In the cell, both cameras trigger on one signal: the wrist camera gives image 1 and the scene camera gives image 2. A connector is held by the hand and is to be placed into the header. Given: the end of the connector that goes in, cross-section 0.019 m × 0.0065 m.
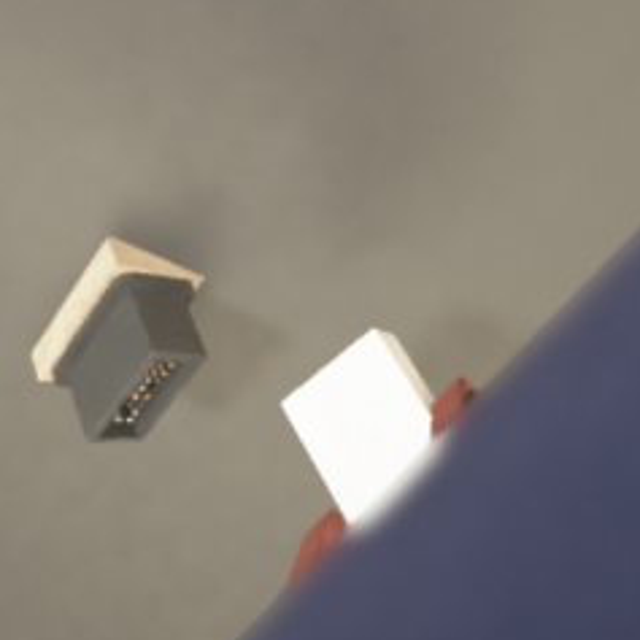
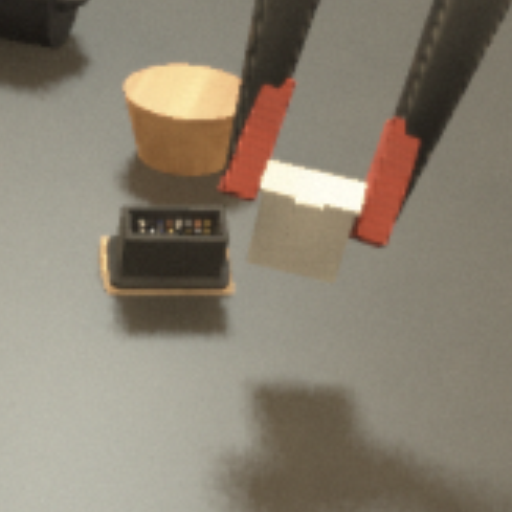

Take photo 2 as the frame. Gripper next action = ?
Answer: Swing the connector's rear end 9° away from the camera, pivoting on its tip. Roll it 16° counterclockwise, as seen from its rear end. Shift the connector 0.0259 m left and 0.0121 m away from the camera. Then guide it straight in.
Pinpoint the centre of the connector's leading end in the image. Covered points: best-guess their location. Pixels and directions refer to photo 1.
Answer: (337, 367)
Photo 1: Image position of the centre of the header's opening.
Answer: (147, 400)
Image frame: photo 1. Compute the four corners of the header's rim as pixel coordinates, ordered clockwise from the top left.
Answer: (156, 359), (197, 362), (138, 438), (98, 438)
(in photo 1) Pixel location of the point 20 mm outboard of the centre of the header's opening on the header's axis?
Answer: (186, 510)
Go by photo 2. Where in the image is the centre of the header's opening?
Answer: (175, 222)
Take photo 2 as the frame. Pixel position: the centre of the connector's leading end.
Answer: (292, 260)
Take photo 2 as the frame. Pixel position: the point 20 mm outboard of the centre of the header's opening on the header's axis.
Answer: (187, 160)
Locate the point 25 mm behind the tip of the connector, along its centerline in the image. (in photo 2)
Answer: (310, 197)
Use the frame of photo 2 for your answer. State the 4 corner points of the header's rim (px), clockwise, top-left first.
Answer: (129, 209), (219, 209), (222, 235), (131, 234)
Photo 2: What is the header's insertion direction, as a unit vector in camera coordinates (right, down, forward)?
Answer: [-0.14, 0.66, 0.74]
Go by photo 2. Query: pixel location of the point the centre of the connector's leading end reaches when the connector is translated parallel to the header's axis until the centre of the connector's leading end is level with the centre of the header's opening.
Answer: (285, 289)
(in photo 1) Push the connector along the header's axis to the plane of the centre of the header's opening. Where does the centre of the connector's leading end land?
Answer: (314, 320)
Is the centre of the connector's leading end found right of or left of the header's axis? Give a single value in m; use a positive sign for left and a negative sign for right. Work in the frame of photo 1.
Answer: -0.0284
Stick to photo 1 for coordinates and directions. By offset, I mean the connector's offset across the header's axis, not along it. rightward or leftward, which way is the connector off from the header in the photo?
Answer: rightward
